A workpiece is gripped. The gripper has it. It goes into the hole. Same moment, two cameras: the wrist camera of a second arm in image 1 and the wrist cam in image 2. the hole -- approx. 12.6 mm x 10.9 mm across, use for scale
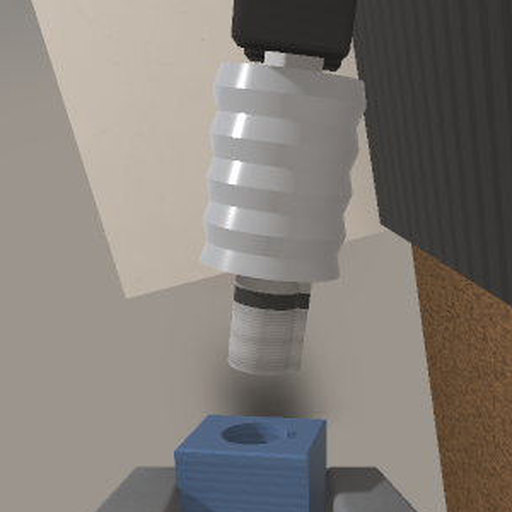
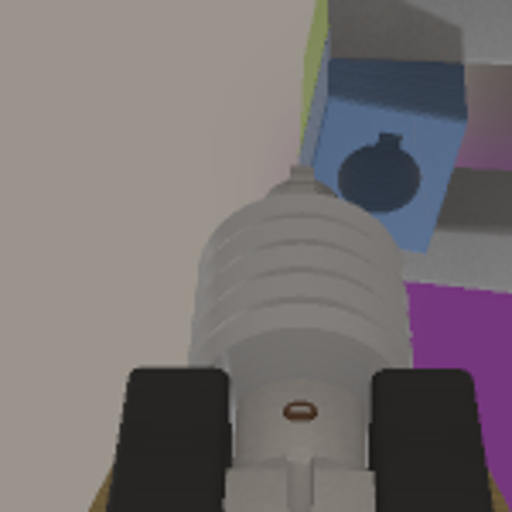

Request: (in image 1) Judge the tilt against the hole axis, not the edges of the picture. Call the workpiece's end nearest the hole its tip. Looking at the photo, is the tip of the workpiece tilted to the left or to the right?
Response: To the left.

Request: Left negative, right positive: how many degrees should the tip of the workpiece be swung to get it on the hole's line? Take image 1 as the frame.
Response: 8°

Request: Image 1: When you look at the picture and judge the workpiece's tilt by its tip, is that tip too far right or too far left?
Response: The tip is too far left.

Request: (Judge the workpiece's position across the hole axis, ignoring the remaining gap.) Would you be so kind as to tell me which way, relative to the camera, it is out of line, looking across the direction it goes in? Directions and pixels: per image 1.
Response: Away from the camera

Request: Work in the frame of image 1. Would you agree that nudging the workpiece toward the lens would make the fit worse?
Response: No

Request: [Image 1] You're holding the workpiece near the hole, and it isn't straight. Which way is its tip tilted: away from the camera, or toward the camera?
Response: away

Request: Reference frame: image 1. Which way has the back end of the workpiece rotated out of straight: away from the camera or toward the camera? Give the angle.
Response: Toward the camera, 2°

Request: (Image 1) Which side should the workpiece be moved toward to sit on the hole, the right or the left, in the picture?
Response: left
